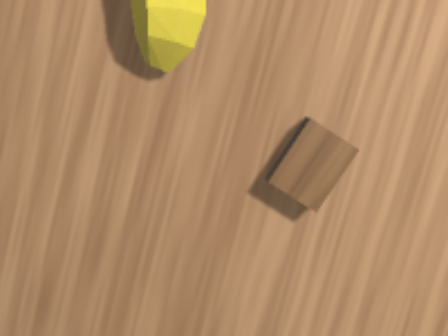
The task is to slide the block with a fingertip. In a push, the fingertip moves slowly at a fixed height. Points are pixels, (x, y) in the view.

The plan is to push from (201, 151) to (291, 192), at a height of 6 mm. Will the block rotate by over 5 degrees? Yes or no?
Yes

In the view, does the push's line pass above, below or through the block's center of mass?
Below it
